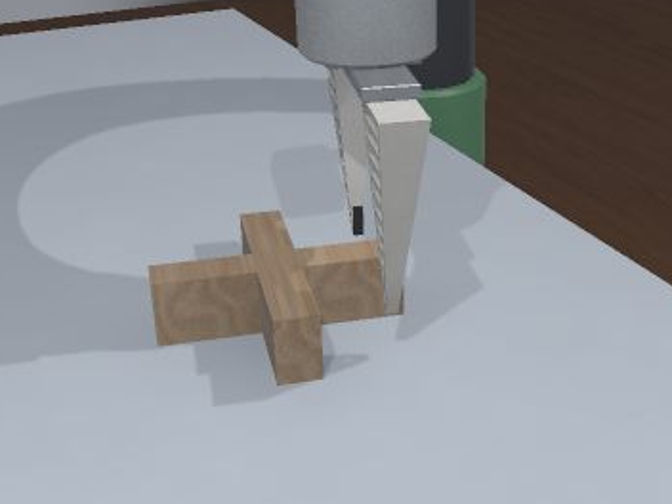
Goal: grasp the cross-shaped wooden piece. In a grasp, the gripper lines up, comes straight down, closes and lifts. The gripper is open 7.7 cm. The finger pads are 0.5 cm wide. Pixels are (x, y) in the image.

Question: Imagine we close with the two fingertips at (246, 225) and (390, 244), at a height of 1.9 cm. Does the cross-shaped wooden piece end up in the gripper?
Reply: No
